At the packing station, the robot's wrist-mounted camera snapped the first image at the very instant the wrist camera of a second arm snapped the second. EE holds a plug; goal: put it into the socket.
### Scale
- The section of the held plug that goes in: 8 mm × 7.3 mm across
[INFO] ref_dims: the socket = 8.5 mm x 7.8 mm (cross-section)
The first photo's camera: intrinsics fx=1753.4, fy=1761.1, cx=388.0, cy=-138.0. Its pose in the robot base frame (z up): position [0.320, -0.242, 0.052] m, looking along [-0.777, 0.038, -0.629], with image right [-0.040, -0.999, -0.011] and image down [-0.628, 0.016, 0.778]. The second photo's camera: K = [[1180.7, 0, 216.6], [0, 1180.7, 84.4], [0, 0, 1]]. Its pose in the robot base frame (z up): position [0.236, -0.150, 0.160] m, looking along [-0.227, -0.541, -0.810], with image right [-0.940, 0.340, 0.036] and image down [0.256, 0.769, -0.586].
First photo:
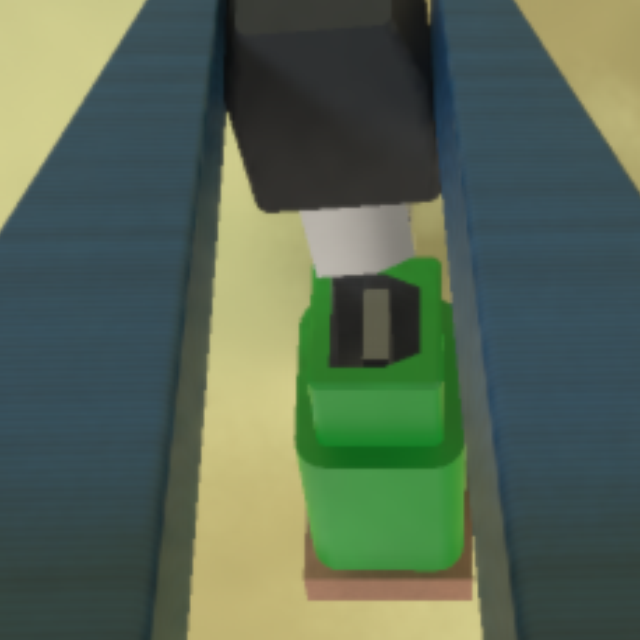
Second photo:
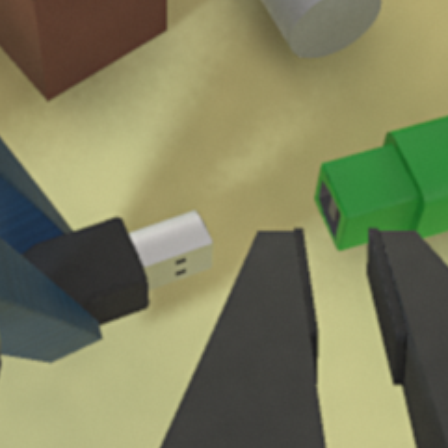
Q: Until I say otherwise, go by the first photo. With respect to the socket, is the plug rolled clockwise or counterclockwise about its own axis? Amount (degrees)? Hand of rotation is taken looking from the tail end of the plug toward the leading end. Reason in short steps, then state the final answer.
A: Across its leading end, its midline runs from [317, 229] to [414, 223]
Matched to the socket, that would run from [317, 227] to [414, 224]
So it's rolled about 2° counterclockwise
=> Counterclockwise, 2 degrees
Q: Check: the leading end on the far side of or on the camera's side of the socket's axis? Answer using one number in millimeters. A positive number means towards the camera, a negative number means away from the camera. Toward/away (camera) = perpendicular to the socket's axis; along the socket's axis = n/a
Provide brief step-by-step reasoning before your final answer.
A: The first photo: leading end at [365, 226], socket at [375, 319]
The second photo: leading end at [205, 236], socket at [328, 208]
Let g be the gap along the axis, d the offset away from the first photo's camera, and s the offset to the right in the first photo
s ≈ -0.2 mm
In the first photo it looks 6.8 mm out along the axis: 0.41 g + 0.91 d = 6.8
In the second photo it looks 20.5 mm out along the axis: 0.96 g + 0.24 d + 0.15 s = 20.5
Solving: g = 22.0 mm, d = -2.4 mm
=> 2.4
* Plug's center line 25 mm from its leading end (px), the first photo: [327, 43]
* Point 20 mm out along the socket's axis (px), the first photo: [366, 208]
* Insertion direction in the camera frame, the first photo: [0.03, 0.63, 0.78]
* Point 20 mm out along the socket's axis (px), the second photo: [216, 241]
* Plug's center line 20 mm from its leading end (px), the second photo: [87, 278]
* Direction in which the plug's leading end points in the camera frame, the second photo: [0.92, -0.29, 0.25]
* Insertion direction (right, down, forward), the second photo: [0.94, -0.25, 0.22]
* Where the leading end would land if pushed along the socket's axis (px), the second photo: [330, 200]
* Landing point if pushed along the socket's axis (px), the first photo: [375, 348]
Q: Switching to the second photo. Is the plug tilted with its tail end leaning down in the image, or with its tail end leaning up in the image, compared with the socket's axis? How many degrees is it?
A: Down, 3 degrees
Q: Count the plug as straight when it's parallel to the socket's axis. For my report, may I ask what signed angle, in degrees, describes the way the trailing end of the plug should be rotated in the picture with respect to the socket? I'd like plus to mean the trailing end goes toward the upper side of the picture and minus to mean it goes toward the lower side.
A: +3°
